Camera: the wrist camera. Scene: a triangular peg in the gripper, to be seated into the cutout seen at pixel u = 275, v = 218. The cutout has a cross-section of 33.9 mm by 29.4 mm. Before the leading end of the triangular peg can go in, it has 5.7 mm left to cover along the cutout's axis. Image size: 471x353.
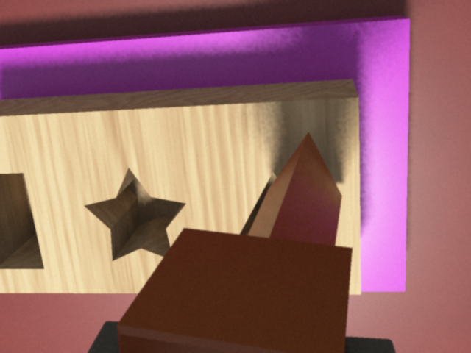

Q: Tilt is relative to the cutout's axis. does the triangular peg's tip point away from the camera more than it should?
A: no
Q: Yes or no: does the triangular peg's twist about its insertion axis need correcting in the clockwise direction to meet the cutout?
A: No
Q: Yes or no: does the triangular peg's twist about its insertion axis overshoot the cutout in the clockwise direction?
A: Yes
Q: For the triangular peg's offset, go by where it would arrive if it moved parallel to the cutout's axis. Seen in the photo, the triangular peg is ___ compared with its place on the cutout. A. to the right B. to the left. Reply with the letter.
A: A
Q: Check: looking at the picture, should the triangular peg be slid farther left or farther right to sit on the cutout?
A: Farther left
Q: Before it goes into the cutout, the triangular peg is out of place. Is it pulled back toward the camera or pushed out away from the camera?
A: Pulled back
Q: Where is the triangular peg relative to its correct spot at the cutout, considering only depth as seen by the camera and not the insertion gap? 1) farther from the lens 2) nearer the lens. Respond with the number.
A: 2
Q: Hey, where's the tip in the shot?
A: x=306, y=172
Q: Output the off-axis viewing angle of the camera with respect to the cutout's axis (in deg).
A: 23.7
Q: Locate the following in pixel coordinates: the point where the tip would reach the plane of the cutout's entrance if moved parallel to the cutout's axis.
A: x=306, y=167
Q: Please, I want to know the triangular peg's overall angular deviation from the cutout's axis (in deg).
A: 5.8
